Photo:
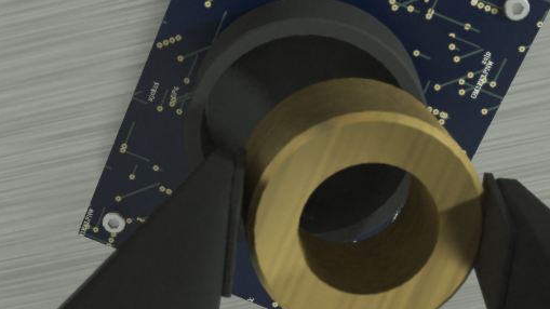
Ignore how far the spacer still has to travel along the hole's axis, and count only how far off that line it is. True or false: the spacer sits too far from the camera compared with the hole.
True
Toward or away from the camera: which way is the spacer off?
Away from the camera
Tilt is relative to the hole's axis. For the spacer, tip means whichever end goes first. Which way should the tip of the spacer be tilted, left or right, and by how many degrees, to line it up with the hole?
Right, 8 degrees
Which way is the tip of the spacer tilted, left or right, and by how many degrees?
Left, 8 degrees
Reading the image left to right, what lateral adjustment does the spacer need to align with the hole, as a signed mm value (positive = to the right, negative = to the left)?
-6.0 mm
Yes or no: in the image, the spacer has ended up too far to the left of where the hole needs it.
No
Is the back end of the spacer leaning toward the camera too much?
Yes
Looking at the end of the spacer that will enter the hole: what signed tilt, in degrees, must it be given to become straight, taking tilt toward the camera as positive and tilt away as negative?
2°
